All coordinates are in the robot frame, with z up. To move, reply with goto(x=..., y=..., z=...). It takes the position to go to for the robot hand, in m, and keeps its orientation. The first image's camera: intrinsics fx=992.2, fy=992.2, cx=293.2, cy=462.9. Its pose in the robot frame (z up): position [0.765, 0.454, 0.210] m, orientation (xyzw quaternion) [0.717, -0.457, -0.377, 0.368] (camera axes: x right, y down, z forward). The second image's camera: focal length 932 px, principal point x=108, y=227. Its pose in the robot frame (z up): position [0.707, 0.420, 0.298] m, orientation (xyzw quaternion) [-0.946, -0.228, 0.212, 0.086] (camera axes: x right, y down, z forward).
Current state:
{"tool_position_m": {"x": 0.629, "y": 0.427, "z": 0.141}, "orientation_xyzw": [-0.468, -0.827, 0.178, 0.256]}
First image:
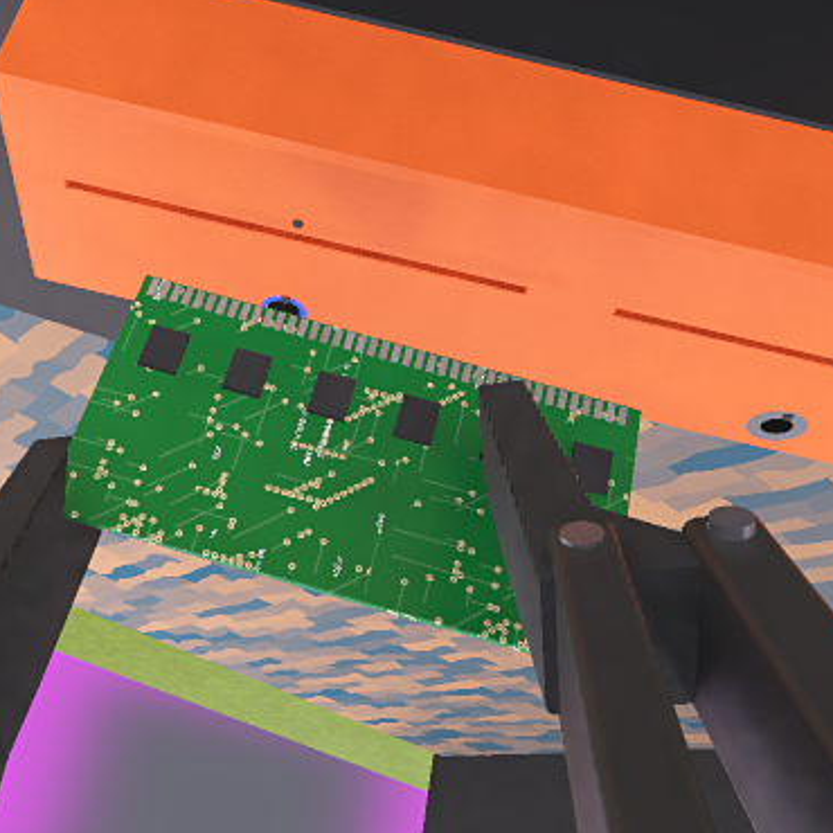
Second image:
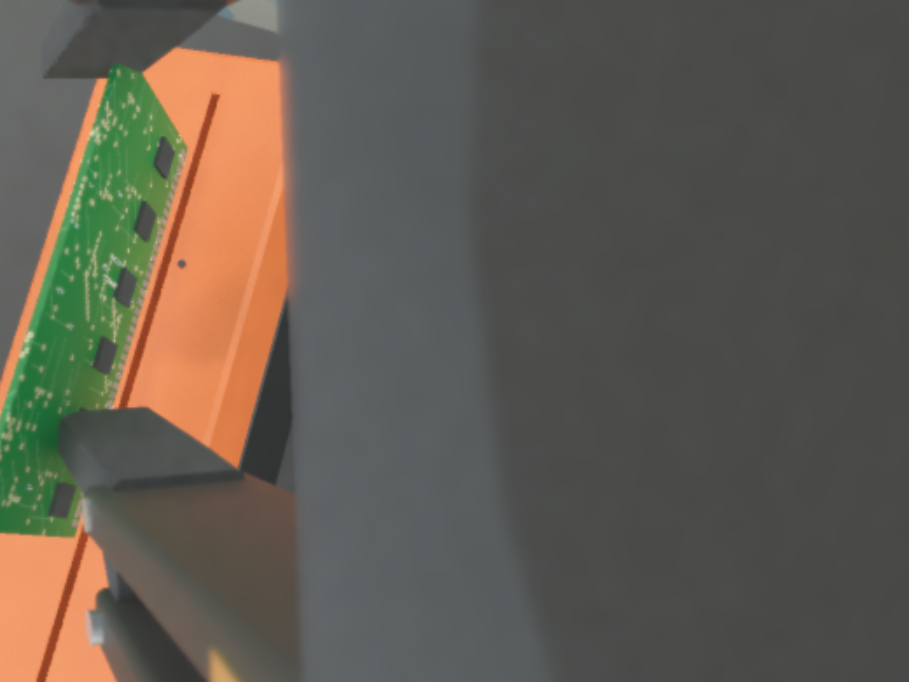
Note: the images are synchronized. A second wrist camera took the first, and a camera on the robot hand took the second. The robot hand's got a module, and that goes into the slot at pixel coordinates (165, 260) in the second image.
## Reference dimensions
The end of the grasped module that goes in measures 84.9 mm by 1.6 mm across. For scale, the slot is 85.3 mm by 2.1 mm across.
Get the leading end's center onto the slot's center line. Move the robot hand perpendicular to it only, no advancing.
goto(x=0.620, y=0.445, z=0.141)

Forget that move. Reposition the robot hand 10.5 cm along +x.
goto(x=0.734, y=0.427, z=0.141)

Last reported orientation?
[-0.468, -0.827, 0.178, 0.256]
